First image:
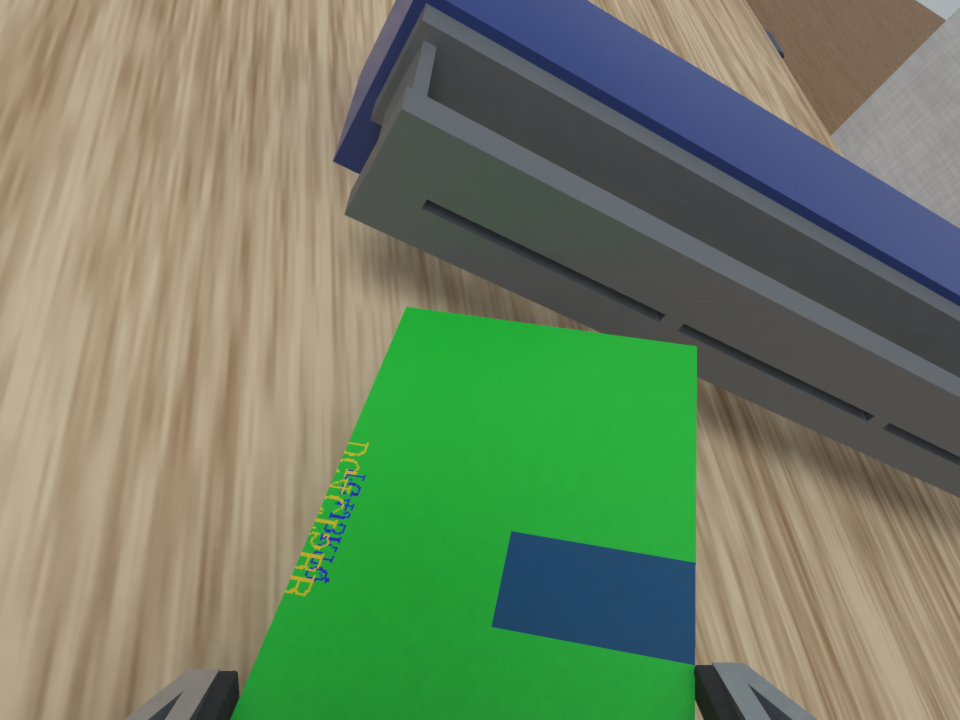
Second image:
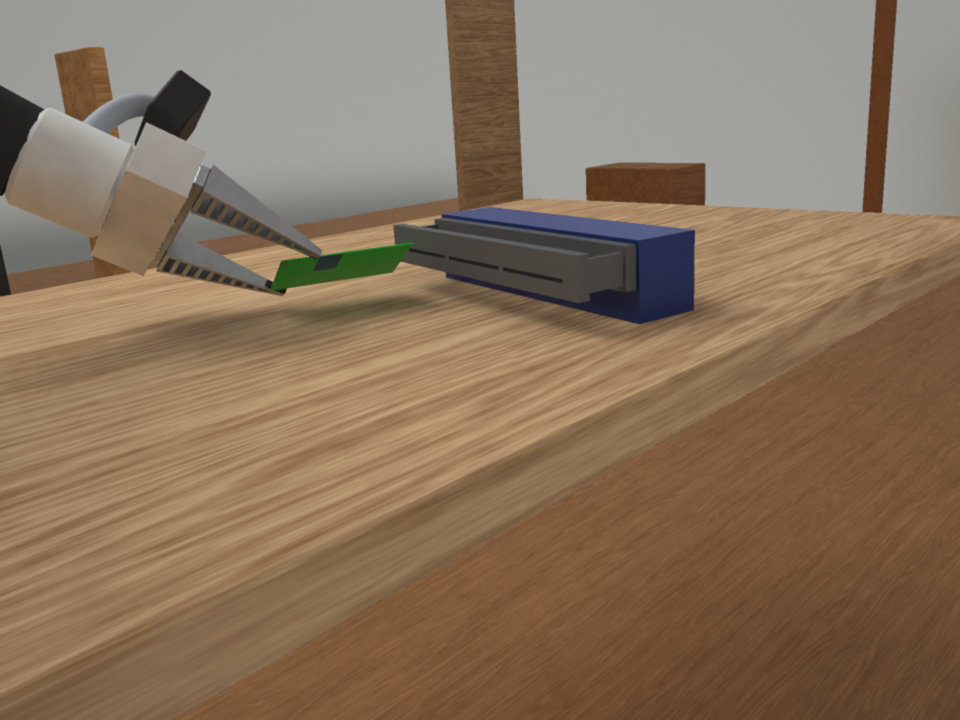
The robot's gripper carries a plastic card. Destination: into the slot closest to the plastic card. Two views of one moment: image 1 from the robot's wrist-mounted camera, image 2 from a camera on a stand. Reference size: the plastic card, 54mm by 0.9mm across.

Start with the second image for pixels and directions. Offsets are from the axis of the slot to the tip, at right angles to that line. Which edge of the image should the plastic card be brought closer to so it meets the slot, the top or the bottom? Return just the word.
top
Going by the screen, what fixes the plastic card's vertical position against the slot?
Bring it higher
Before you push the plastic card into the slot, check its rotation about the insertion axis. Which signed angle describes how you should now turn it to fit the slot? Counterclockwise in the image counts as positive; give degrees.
-29°
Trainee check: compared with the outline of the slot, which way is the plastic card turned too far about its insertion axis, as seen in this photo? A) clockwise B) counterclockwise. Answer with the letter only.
B
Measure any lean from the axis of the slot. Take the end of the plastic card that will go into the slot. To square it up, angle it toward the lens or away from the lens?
Away from the lens
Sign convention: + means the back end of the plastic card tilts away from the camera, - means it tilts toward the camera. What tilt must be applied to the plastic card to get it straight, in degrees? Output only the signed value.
-9
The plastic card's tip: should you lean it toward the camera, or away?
away
